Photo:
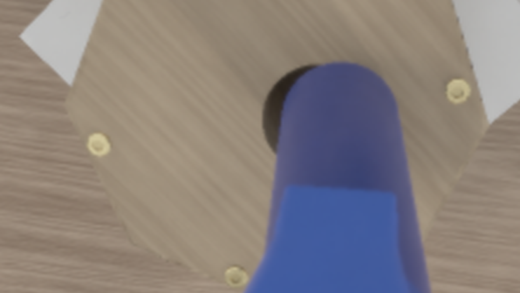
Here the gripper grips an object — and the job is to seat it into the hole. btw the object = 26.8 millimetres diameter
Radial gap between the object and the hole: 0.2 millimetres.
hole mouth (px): [319, 120]
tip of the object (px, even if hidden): [340, 118]
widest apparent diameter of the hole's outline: 115 px
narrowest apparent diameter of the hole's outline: 110 px
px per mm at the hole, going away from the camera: 4.1
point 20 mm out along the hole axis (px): [315, 149]
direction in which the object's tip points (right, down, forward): [0.04, -0.45, 0.89]
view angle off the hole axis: 18°
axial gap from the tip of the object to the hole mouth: 0.0052 m
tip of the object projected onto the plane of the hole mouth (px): [340, 111]
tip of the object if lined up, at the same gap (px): [318, 127]
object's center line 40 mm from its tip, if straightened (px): [335, 181]

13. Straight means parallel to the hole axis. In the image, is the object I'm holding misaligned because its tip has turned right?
No

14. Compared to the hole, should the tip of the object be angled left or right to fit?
Right.

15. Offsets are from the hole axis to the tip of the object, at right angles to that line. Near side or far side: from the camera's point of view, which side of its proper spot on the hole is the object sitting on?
Near side

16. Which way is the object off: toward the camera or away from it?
Toward the camera, 2.8 mm.

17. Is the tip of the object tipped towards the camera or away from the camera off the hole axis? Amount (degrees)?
away, 1°
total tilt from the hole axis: 2°
